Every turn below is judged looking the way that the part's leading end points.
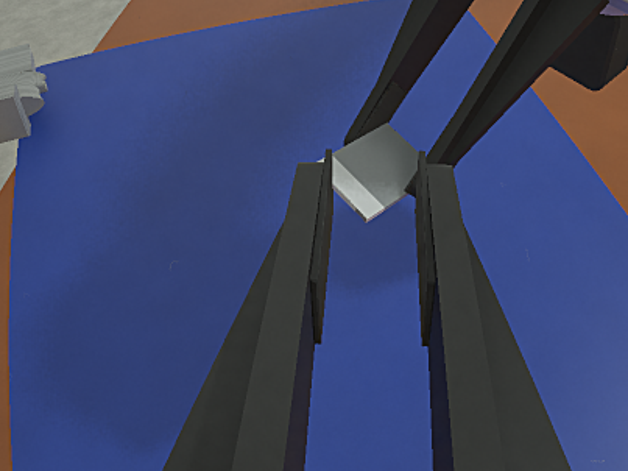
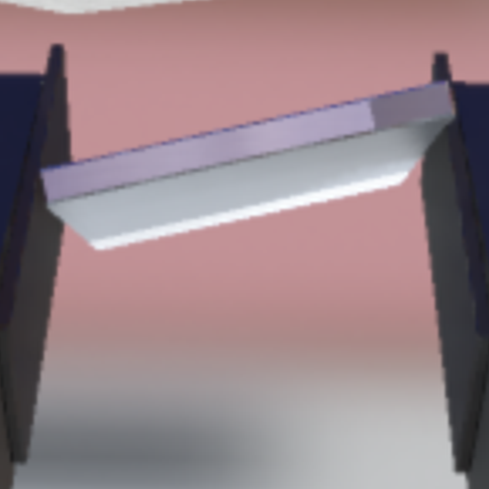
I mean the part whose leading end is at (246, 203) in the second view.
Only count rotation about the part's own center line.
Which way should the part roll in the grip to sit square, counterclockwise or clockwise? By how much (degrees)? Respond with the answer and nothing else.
Clockwise, 14 deg
